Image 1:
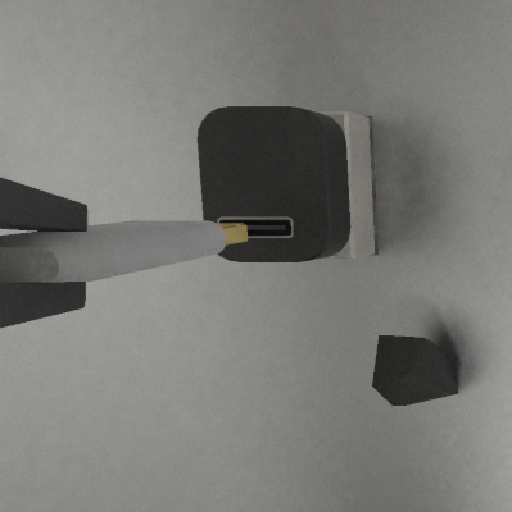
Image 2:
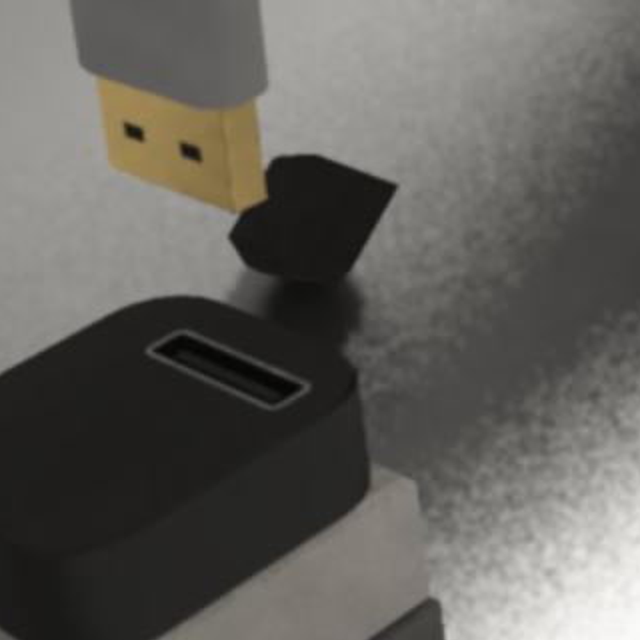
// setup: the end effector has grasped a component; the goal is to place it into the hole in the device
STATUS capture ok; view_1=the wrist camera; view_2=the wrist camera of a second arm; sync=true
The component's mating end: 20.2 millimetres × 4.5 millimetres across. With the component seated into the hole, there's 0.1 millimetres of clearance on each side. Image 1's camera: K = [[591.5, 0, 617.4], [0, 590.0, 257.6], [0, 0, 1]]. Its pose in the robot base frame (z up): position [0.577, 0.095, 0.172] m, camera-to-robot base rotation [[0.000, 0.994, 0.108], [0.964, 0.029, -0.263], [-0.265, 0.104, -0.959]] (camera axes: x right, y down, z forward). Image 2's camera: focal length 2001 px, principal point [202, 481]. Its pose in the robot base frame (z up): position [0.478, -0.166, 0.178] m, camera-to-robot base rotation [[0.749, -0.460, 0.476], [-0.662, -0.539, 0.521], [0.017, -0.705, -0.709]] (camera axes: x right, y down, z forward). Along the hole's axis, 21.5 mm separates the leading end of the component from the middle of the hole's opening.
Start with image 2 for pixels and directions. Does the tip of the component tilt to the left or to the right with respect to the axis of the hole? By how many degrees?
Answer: Left, 2.4°

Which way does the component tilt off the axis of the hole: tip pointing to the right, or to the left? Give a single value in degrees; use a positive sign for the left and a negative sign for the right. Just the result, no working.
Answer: 2.4
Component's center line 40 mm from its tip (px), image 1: [59, 256]
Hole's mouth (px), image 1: [255, 227]
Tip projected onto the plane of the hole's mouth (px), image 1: [259, 227]
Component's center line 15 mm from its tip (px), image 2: [166, 40]
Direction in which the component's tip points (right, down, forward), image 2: [0.12, 0.84, 0.53]
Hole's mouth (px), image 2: [226, 368]
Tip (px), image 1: [207, 232]
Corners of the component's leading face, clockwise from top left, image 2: [107, 167], [141, 152], [269, 199], [234, 215]
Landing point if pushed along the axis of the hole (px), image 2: [219, 365]
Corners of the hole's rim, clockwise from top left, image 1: [219, 219], [290, 219], [291, 235], [220, 235]
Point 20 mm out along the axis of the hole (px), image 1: [208, 232]
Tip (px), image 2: [186, 183]
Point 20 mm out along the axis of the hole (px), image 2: [195, 199]

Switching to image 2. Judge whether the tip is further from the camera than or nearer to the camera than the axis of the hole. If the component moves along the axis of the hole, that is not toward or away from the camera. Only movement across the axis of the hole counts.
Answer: Further
